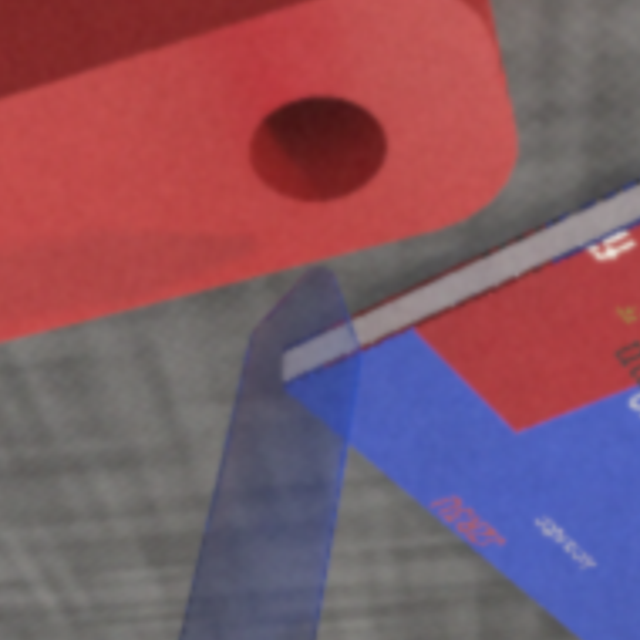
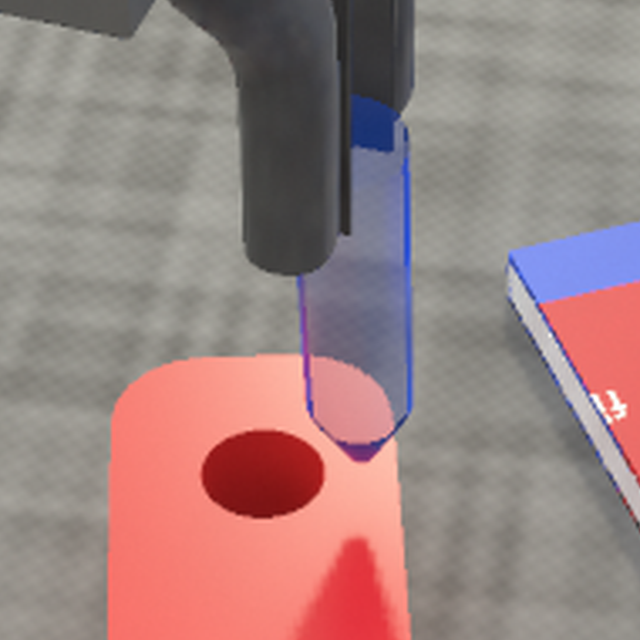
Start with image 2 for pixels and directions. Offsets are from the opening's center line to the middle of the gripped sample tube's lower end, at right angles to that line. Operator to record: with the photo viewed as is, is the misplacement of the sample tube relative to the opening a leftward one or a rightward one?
Rightward
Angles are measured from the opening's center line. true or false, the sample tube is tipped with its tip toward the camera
false
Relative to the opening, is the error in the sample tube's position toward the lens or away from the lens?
Toward the lens
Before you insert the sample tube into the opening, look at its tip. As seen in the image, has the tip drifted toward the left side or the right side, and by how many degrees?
The right side, 2 degrees
